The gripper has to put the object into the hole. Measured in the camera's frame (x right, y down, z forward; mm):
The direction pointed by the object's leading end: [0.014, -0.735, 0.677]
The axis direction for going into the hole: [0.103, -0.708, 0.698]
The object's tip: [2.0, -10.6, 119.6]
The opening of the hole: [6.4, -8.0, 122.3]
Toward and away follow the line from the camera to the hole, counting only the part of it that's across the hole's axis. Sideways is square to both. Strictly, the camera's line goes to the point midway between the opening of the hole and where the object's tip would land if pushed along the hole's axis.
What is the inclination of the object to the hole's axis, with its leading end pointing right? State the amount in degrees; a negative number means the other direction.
-5
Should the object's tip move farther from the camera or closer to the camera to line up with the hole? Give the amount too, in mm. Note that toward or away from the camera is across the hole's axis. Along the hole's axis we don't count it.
Farther, 3.4 mm
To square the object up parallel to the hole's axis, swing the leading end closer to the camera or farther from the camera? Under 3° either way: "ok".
ok
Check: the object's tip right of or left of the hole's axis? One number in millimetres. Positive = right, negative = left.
-4.6
